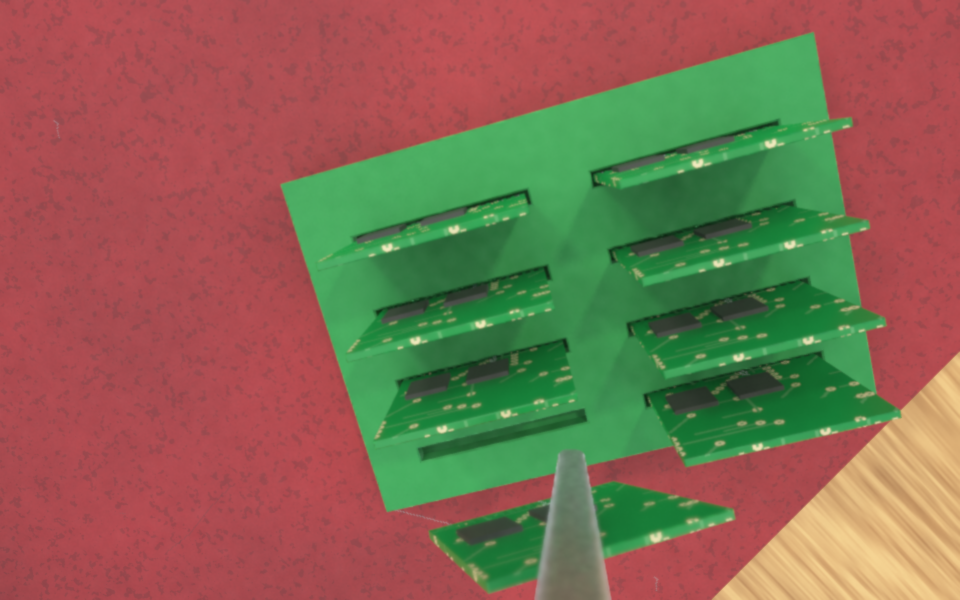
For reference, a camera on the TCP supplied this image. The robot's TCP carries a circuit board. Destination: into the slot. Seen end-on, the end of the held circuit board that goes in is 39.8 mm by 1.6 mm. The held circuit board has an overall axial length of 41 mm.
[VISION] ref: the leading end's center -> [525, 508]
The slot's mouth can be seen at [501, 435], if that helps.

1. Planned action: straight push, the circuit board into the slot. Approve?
No. Swing the circuit board's tail end 18 degrees left and 21 degrees away from the camera, pivoting on its leading end. Roll it 6 degrees counterclockwise, as seen from its tail end. Move the circuit board 5.2 mm left and 2.6 mm toward the camera. Then push it straight in.

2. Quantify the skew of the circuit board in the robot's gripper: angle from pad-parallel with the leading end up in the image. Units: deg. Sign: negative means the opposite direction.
-20

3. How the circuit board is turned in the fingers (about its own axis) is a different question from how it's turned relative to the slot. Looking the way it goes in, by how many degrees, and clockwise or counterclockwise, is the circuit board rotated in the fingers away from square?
It's rotated 4° counterclockwise away from square.
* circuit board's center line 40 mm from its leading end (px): [616, 548]
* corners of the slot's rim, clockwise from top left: [417, 448], [584, 408], [587, 422], [421, 461]
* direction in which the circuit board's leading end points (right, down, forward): [-0.26, 0.15, 0.95]
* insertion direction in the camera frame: [0.05, -0.20, 0.98]
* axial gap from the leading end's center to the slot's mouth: 30.5 mm
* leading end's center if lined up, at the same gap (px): [499, 496]
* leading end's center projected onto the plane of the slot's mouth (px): [523, 446]
